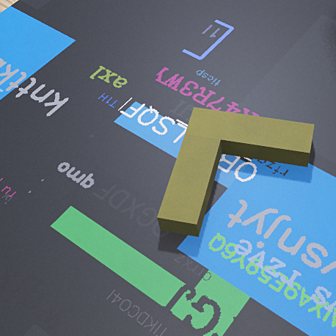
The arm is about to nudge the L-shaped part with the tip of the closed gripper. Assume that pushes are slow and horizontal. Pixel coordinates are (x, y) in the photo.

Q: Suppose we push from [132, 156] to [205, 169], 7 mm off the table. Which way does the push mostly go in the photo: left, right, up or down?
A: right

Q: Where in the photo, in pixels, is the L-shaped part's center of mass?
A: [224, 156]

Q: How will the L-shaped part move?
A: It slides, and turns counterclockwise by about 10° (seen from above).
